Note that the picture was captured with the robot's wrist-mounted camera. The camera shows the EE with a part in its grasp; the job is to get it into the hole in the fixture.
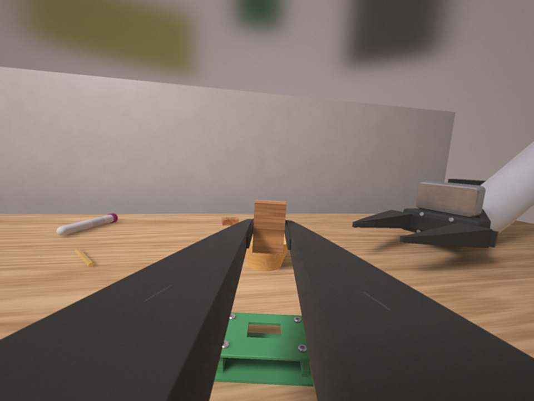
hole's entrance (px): [264, 330]
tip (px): [267, 250]
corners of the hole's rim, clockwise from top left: [248, 322], [280, 323], [281, 338], [246, 337]
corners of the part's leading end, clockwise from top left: [253, 246], [281, 248], [282, 254], [252, 252]
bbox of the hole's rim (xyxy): [246, 322, 281, 338]
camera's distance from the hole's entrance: 14.8 cm
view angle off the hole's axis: 51.4°
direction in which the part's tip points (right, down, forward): [-0.06, 0.99, 0.15]
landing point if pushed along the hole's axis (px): [264, 316]
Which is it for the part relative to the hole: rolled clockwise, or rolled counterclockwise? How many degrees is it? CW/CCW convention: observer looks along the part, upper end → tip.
0.0°
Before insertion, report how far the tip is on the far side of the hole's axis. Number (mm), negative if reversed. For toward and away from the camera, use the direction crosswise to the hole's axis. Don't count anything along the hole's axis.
11.9
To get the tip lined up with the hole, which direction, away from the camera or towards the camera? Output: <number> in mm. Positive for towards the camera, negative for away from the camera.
11.9
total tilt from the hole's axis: 1.2°
